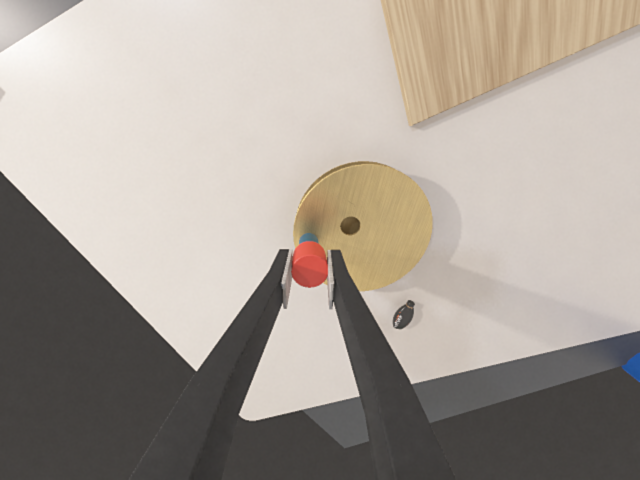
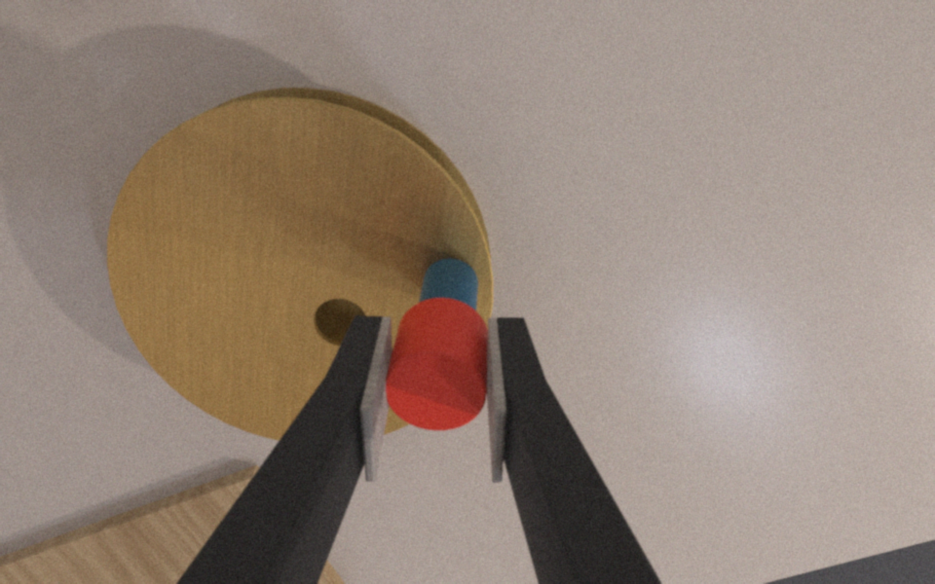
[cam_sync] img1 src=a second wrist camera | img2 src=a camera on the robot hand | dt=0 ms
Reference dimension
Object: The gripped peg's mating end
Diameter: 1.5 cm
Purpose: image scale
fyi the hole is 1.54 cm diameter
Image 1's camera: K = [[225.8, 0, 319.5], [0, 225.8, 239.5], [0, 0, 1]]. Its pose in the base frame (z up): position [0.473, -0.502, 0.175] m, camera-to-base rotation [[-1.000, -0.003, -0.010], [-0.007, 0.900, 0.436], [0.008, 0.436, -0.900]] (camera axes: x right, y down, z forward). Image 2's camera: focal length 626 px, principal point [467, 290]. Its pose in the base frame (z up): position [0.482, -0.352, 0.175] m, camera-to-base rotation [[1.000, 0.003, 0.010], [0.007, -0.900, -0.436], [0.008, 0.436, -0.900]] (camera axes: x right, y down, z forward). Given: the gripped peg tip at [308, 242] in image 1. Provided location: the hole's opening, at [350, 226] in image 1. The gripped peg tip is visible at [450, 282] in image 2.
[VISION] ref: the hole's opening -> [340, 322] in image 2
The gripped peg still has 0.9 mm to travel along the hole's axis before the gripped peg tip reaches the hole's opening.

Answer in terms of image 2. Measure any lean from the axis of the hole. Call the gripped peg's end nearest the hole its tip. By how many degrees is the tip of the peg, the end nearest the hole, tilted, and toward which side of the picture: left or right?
2° to the right
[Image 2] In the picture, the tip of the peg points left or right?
right
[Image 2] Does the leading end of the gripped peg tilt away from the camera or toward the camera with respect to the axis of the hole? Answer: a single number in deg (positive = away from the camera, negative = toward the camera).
-5
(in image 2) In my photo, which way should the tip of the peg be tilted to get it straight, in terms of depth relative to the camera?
Away from the camera
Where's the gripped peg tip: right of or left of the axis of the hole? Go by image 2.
Right
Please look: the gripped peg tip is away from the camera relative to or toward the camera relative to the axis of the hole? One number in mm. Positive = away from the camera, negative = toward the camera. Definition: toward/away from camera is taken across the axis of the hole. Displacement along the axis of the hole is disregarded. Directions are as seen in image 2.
-20
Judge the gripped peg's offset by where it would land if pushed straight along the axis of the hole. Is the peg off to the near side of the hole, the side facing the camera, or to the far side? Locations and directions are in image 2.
near
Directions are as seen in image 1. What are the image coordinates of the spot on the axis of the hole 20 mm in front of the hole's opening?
[354, 237]
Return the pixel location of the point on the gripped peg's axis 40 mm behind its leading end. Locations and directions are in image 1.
[309, 266]
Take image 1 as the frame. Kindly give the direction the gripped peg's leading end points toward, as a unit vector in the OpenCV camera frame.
[-0.06, -0.36, 0.93]
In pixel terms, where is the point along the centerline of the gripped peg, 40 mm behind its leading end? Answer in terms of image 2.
[437, 373]
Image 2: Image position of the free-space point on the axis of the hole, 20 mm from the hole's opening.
[327, 360]
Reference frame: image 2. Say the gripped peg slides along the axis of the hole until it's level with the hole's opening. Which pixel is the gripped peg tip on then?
[450, 281]
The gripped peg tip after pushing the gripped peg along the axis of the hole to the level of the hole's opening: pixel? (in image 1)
[308, 241]
